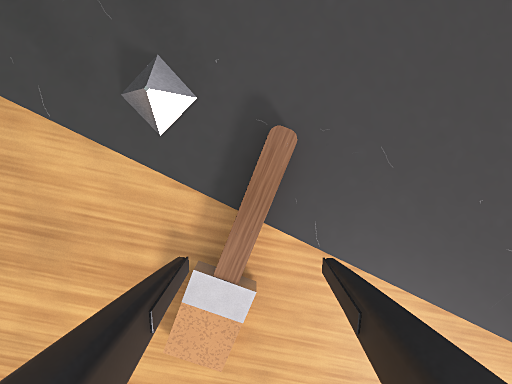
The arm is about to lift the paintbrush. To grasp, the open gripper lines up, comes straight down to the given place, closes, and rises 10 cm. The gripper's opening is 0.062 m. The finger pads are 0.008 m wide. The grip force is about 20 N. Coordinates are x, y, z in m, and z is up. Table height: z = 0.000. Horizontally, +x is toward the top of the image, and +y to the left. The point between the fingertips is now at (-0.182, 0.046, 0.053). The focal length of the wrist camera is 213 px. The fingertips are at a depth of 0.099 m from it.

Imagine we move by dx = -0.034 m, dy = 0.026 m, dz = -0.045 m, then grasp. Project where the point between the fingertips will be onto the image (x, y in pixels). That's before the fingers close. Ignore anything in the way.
(218, 276)

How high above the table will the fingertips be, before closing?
0.009 m

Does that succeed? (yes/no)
yes
